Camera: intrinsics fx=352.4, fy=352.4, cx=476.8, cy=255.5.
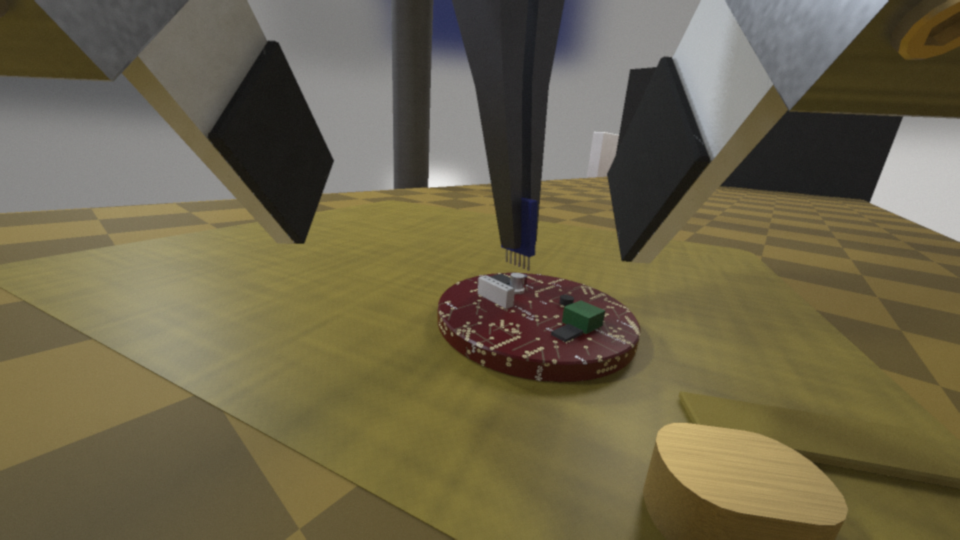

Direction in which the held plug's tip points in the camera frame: [0.02, 0.93, 0.36]
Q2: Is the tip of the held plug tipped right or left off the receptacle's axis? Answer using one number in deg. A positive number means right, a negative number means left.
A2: +4
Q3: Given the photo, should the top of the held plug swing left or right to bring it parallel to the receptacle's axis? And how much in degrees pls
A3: 4° right
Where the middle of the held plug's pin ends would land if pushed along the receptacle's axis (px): (516, 274)
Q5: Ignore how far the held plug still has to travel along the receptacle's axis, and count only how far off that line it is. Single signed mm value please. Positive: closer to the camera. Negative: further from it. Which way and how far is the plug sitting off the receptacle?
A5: -11.9
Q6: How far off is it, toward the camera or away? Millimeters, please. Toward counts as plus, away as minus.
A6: -11.9 mm
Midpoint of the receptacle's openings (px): (496, 282)
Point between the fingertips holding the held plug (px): (519, 246)
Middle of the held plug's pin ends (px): (517, 265)
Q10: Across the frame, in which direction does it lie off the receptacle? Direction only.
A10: right
